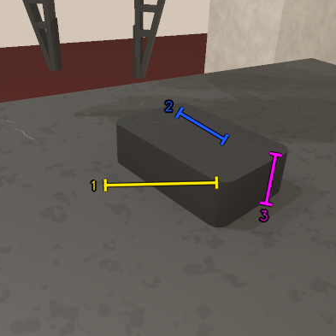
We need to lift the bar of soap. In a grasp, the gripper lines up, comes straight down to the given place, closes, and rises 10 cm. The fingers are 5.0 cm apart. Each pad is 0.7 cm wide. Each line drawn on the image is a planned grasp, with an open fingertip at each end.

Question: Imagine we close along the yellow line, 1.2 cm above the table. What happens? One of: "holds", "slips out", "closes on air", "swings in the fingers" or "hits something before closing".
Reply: hits something before closing
